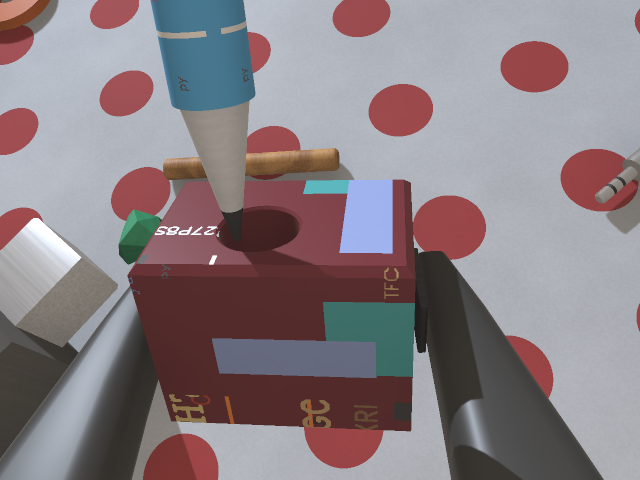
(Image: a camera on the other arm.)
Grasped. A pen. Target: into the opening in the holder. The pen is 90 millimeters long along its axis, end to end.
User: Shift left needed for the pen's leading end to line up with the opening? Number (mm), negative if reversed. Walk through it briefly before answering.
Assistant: Leading end at (237, 239), opening at (259, 227)
Gap along the axis ≈ 0.1 mm
Pushed straight in, it lands at (237, 240)
Its miss has a component of 23.6 px left
Scale that way ≈ 6.74 px/mm
Offset = 23.6 / 6.74 = 3.5 mm
=> -3.5

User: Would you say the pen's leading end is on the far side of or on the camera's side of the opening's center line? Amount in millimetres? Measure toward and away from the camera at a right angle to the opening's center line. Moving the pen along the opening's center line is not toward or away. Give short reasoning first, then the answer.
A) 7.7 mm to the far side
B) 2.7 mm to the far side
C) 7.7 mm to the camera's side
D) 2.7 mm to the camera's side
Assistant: Leading end at (237, 239), opening at (259, 227)
Gap along the axis ≈ 0.1 mm
Pushed straight in, it lands at (237, 240)
Its miss has a component of 9.4 px towards the camera
Scale that way ≈ 3.51 px/mm
Offset = 9.4 / 3.51 = 2.7 mm
=> D
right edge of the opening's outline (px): (299, 221)
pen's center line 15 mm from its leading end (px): (221, 142)
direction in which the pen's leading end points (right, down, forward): [0.08, 0.87, 0.48]
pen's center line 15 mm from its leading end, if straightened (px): (221, 145)
